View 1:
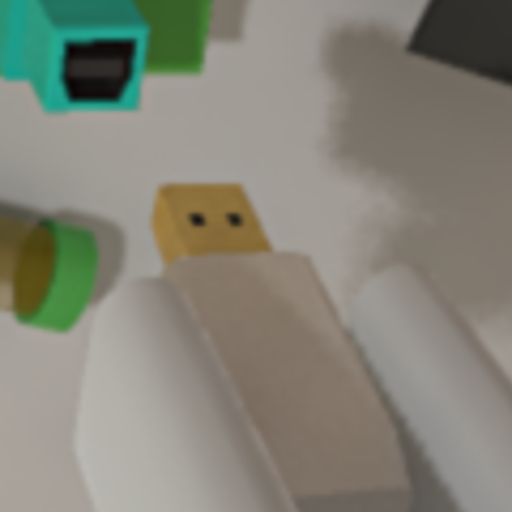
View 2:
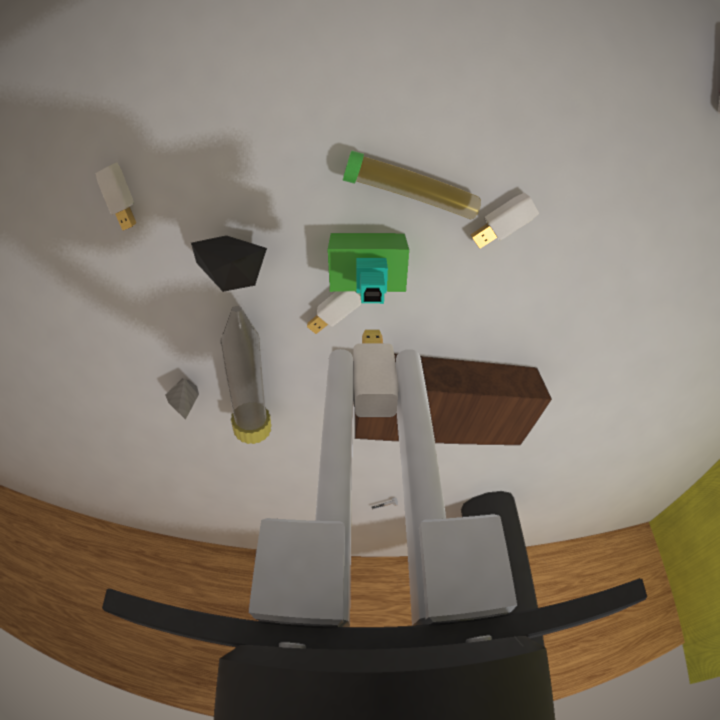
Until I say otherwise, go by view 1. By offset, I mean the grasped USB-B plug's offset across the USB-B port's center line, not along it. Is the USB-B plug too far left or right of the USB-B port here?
right
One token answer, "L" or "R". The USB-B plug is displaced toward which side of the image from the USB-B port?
R
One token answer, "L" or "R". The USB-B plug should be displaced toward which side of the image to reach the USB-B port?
L
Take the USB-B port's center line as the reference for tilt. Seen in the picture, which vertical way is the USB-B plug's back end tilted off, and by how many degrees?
Down, 7°
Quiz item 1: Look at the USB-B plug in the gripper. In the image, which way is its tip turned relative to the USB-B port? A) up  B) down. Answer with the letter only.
A
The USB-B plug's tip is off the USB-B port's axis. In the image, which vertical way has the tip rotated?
Up
